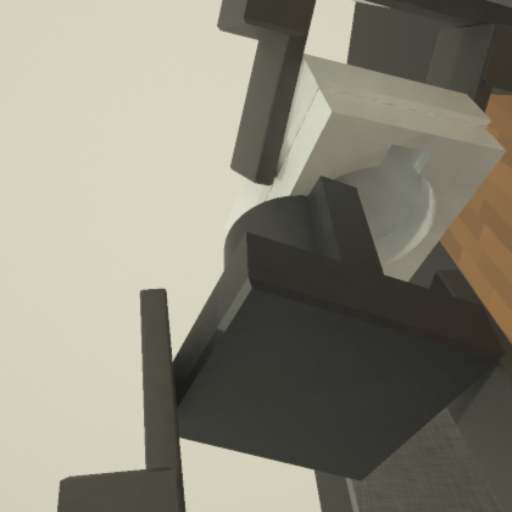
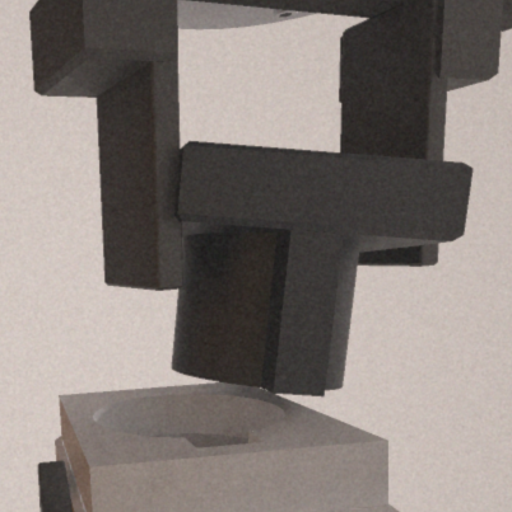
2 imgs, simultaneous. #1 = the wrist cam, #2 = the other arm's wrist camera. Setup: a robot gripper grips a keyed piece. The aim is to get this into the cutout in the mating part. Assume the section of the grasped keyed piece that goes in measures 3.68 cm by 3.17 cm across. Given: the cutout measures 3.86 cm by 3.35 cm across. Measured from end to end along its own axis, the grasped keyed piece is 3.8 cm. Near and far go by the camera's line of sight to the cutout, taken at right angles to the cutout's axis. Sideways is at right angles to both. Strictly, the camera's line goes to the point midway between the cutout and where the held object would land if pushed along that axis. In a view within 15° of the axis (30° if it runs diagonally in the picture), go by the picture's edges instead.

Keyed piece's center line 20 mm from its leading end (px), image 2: [264, 272]
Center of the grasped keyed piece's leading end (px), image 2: [253, 375]
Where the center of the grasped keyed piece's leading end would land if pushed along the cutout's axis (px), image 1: [289, 237]
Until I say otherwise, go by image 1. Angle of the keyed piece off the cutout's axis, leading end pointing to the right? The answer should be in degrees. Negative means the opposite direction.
6
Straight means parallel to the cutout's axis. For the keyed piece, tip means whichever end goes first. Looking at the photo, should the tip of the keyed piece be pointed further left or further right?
It should be pointed further left.
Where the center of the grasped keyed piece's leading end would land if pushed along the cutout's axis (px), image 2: [253, 397]
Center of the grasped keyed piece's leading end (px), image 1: [293, 250]
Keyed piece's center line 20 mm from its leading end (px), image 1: [303, 319]
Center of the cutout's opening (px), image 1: [365, 223]
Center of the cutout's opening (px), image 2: [185, 412]
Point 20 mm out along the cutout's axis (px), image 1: [396, 289]
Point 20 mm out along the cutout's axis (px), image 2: [181, 301]
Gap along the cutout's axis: 4 mm
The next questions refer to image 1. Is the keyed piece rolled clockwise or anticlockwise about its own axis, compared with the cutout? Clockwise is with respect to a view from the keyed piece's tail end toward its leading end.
Clockwise
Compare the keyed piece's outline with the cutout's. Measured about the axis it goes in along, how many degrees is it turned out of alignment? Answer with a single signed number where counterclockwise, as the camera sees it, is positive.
-4 degrees
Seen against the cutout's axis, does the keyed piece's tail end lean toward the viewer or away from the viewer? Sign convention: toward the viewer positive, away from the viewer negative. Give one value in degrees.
5
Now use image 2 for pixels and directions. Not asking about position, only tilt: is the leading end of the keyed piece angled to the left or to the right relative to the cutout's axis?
Left
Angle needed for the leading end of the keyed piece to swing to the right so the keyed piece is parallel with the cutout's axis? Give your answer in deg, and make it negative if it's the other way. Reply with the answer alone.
7
